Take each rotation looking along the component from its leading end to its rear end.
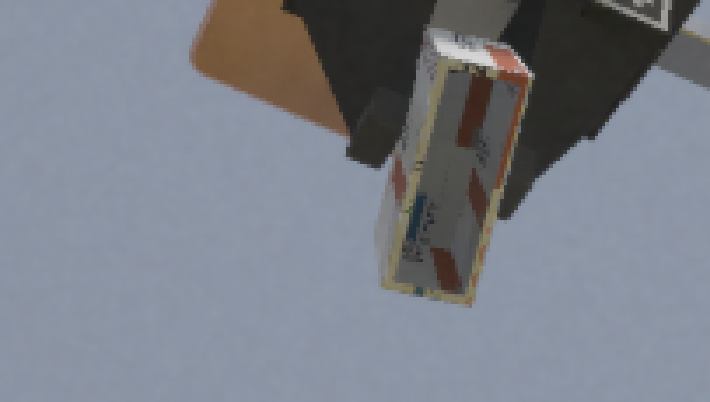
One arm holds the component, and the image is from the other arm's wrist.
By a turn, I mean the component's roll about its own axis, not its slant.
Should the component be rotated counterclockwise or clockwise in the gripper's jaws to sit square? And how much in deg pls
10° clockwise
